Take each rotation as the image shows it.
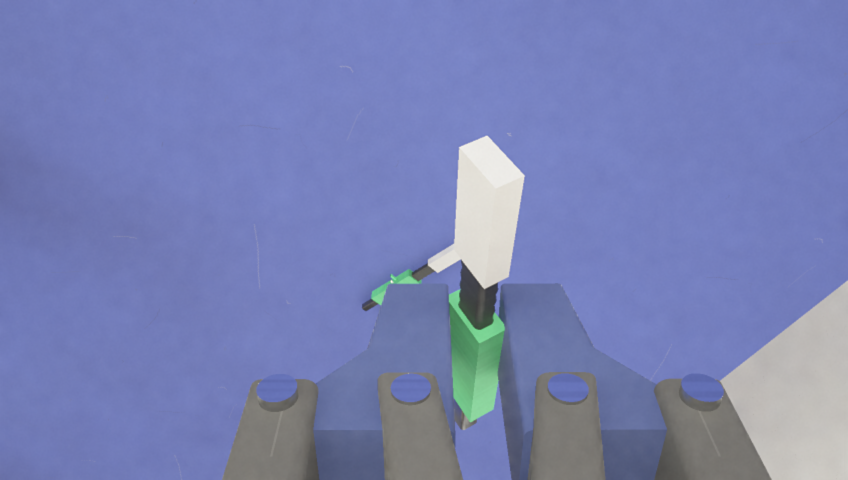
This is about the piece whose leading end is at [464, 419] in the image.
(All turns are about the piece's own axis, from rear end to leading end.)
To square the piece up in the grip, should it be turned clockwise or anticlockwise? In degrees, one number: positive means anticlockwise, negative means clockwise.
-30.2
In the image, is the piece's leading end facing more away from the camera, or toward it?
away
